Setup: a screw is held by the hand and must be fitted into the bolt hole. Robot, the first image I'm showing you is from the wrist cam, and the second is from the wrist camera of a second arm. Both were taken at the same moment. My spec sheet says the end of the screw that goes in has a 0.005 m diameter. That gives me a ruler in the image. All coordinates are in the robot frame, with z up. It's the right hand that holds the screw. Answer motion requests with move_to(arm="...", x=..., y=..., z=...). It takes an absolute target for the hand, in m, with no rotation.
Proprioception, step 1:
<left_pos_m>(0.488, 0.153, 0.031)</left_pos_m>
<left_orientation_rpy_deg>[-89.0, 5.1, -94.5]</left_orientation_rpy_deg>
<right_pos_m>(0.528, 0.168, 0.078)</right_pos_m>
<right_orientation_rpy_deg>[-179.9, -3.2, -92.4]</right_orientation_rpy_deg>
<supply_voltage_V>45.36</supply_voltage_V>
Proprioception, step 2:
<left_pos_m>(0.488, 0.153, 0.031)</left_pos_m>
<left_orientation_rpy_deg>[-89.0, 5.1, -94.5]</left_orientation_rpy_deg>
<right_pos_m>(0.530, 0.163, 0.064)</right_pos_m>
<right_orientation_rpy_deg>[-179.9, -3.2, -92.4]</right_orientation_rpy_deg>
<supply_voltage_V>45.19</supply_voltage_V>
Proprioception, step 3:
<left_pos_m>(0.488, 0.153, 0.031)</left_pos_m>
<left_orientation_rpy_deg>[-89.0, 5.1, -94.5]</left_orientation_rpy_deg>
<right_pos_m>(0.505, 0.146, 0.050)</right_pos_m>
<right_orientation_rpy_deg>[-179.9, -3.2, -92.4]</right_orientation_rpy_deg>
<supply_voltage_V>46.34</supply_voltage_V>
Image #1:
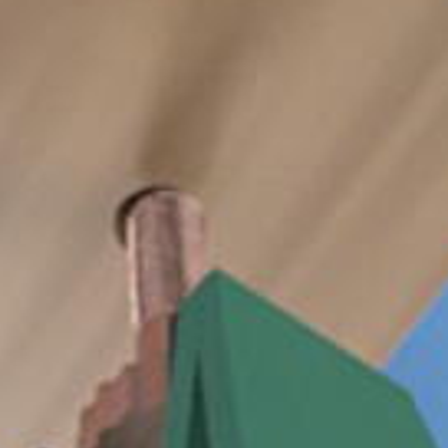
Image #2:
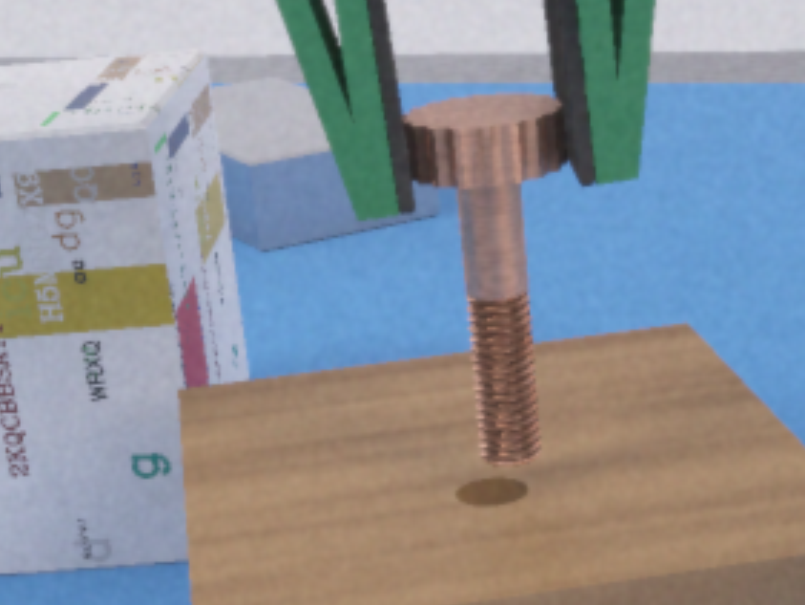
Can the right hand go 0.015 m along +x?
move_to(arm="right", x=0.520, y=0.146, z=0.050)
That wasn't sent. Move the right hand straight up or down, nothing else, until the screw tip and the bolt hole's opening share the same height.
move_to(arm="right", x=0.505, y=0.146, z=0.047)
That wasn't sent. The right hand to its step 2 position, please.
move_to(arm="right", x=0.530, y=0.163, z=0.064)
